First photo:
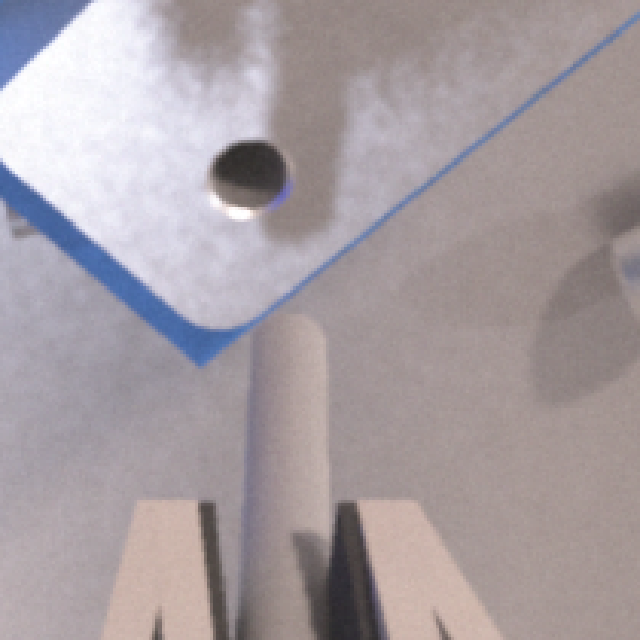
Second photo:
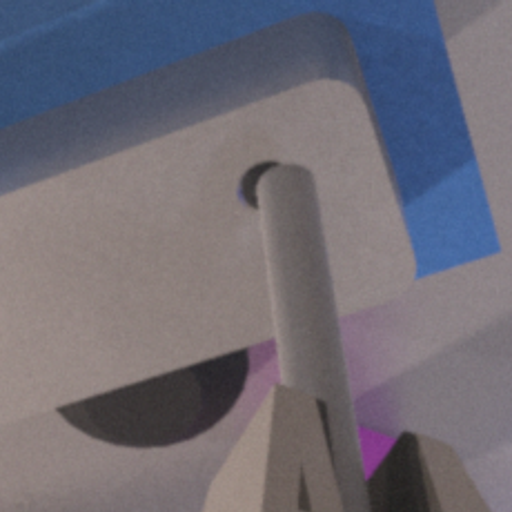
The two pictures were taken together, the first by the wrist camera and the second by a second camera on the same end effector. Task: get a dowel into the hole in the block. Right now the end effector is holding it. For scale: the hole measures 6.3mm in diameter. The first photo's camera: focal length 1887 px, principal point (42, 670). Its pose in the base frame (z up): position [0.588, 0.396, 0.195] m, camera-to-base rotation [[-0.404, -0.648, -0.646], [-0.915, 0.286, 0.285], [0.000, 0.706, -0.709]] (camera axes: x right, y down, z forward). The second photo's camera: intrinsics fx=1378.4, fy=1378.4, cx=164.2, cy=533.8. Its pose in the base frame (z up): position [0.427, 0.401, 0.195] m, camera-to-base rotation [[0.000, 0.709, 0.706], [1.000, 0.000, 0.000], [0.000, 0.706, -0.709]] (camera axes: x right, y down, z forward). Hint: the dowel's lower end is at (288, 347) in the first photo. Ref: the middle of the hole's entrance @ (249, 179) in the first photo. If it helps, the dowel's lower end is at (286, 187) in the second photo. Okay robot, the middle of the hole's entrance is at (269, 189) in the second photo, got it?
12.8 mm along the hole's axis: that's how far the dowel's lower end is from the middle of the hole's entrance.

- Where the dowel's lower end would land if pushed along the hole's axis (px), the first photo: (274, 258)
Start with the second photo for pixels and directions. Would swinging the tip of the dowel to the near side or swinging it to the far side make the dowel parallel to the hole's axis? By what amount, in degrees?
Far side, 10.0°
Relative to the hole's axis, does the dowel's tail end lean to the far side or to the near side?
Far side
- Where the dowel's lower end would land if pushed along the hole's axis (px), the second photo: (279, 124)
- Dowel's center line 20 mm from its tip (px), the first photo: (285, 479)
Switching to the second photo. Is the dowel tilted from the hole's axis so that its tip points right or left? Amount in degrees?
Left, 1.2°
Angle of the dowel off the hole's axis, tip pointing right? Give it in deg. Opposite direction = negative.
-1.2
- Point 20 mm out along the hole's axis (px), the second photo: (280, 293)
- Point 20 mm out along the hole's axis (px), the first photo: (270, 321)
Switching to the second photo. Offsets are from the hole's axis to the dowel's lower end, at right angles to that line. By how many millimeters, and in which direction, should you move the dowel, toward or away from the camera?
7.7 mm away from the camera
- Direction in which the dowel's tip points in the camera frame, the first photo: [0.11, -0.60, 0.79]
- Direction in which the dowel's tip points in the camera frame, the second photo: [-0.05, -0.81, 0.58]
